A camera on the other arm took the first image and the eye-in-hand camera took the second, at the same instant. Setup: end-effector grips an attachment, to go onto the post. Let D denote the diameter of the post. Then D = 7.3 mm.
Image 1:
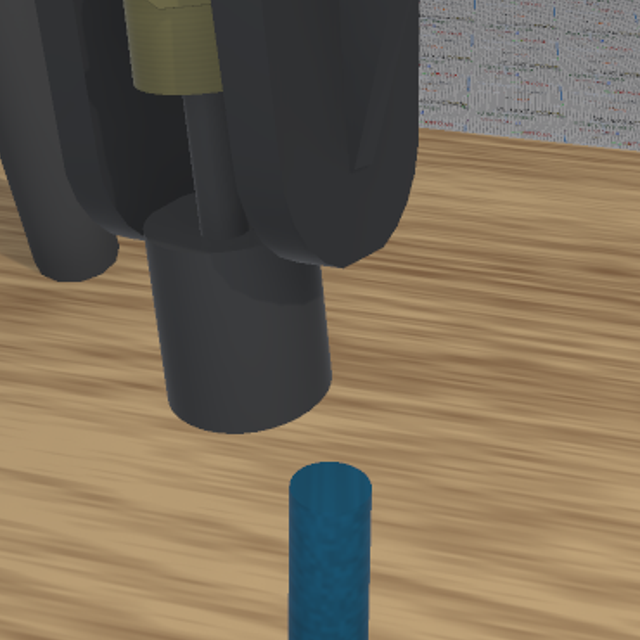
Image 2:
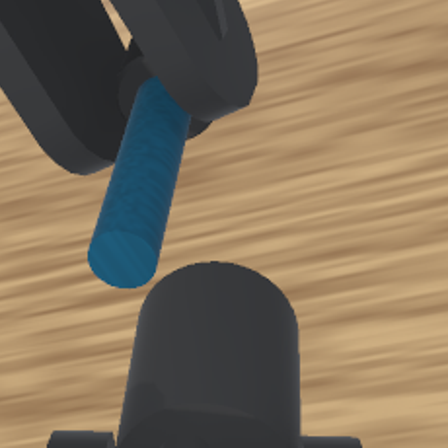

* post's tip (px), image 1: (330, 485)
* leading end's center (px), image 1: (250, 385)
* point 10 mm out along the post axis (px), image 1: (332, 380)
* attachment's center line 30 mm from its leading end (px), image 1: (212, 80)
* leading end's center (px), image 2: (218, 330)
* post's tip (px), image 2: (122, 260)
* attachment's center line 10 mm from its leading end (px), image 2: (211, 413)
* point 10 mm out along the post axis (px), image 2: (100, 340)
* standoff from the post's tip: 5 mm
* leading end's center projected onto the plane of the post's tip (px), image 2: (224, 288)
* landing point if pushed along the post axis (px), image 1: (250, 435)
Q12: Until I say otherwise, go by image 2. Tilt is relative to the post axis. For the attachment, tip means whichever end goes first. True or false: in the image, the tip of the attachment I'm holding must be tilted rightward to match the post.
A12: True
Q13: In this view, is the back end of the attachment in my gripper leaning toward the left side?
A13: No
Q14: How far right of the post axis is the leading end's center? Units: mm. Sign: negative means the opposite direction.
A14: 11
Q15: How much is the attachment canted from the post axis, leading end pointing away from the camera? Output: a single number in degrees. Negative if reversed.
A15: 6
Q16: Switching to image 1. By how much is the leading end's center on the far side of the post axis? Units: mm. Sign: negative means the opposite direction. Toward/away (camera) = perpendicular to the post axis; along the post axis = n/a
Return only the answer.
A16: 8
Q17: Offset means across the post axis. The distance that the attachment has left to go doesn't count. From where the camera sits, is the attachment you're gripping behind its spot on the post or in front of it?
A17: Behind
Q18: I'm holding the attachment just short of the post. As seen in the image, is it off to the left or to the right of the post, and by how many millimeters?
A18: To the left, 7 mm
